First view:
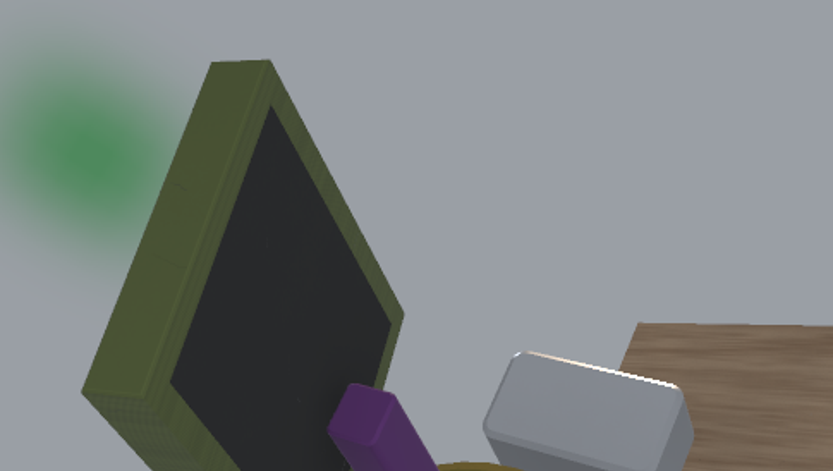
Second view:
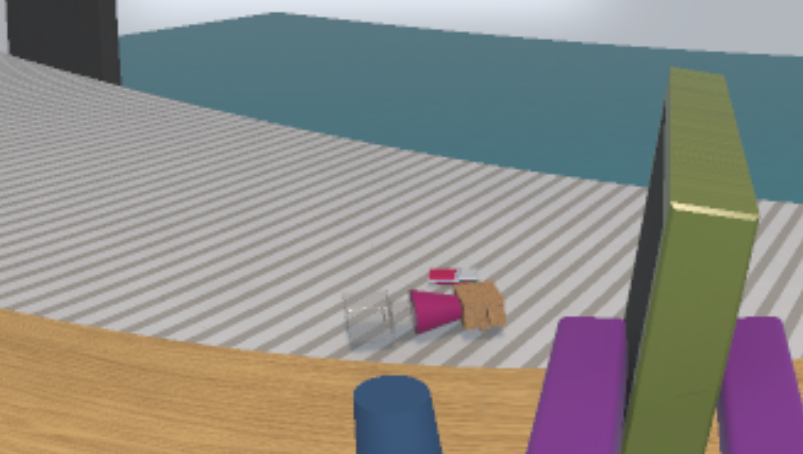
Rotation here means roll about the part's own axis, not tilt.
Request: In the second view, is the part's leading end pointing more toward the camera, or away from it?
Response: Away
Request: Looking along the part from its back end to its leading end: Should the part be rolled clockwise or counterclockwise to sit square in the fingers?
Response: Counterclockwise
